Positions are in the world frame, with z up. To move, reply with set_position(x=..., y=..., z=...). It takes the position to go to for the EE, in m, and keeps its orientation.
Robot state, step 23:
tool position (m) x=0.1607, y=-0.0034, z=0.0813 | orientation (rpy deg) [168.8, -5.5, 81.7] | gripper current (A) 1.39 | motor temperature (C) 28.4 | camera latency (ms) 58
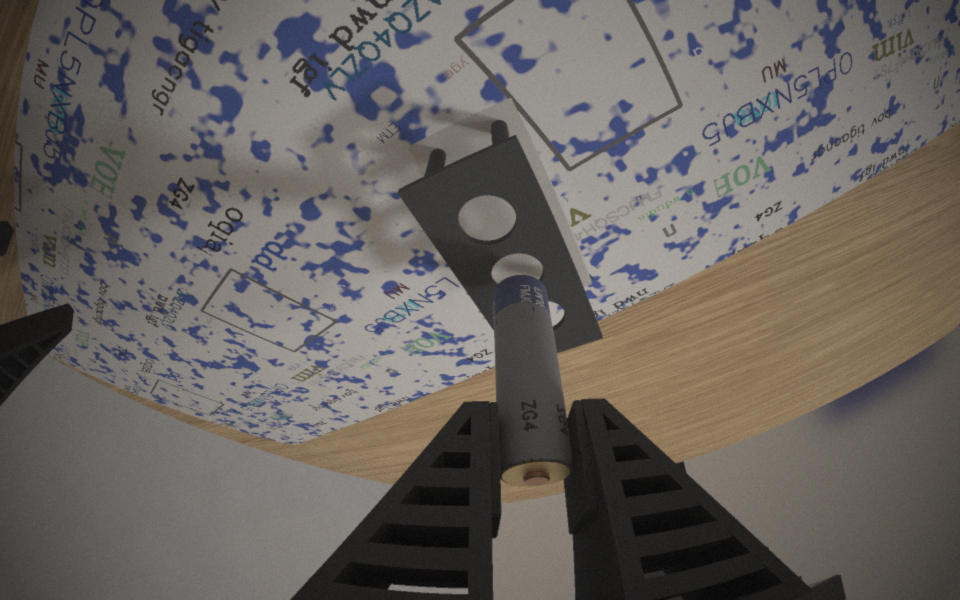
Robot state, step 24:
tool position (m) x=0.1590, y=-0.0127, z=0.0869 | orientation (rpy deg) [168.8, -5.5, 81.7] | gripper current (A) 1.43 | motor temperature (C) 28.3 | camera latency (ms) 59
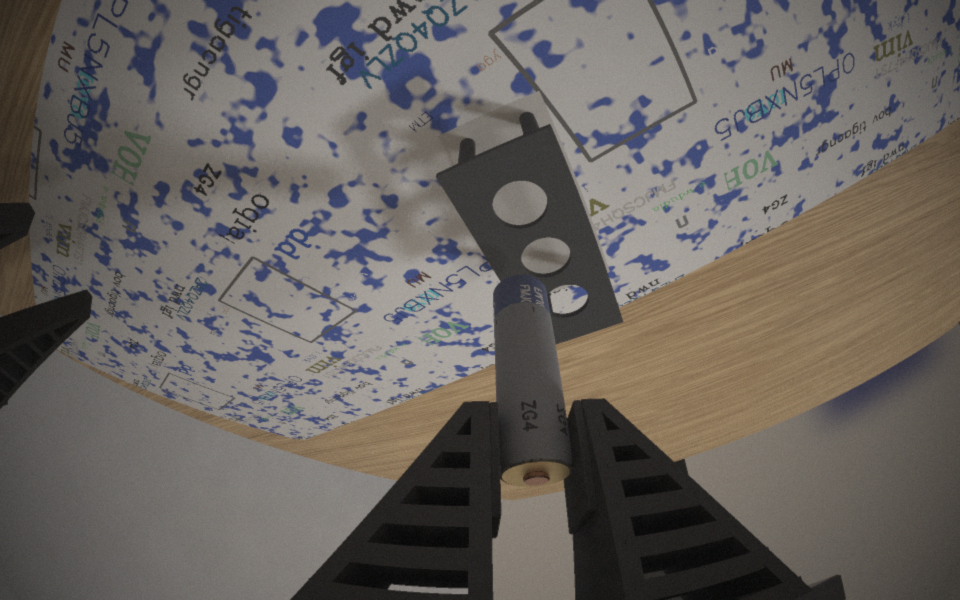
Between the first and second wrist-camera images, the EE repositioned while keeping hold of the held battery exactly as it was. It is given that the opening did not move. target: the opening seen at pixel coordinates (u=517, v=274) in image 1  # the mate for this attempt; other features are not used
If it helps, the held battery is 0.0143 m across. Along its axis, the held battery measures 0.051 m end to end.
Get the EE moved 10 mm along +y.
set_position(x=0.1590, y=-0.0027, z=0.0869)
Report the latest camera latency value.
59 ms
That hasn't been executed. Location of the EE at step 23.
x=0.1607, y=-0.0034, z=0.0813
